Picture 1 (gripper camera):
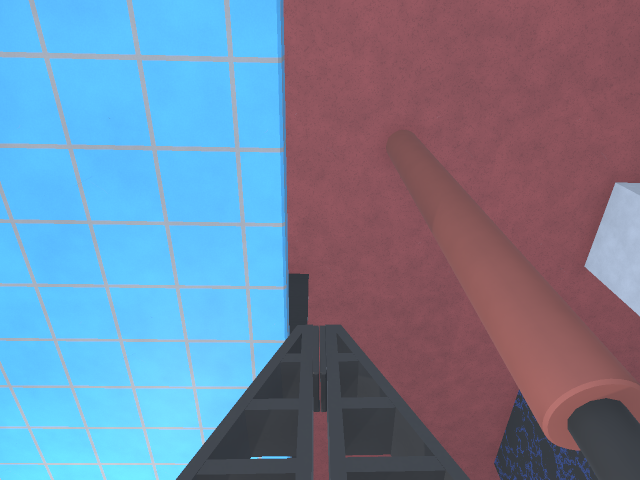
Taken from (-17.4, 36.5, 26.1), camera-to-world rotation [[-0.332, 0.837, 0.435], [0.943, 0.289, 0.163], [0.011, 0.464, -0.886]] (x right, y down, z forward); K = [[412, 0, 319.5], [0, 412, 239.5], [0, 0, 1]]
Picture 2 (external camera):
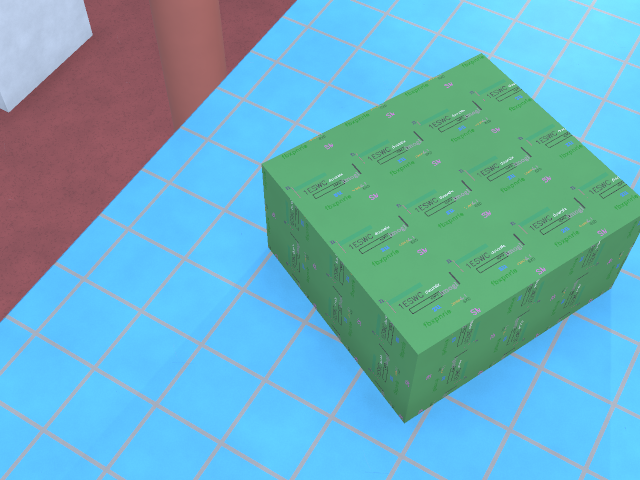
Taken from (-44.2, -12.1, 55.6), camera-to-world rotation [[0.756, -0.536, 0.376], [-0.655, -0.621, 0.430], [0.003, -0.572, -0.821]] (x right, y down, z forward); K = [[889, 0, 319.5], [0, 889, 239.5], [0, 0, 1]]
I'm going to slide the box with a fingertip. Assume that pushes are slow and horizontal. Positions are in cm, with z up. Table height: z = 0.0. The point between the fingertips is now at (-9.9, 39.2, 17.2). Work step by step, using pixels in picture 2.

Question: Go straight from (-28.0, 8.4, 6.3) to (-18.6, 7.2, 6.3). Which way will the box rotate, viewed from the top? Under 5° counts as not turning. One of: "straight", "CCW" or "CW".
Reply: Center of mass: (444, 229)
Path: (299, 348) to (419, 277)
Looking along the push, its line passes 2.8 cm right of the center of mass.
Pushing on the right turns it counterclockwise.
Answer: CCW
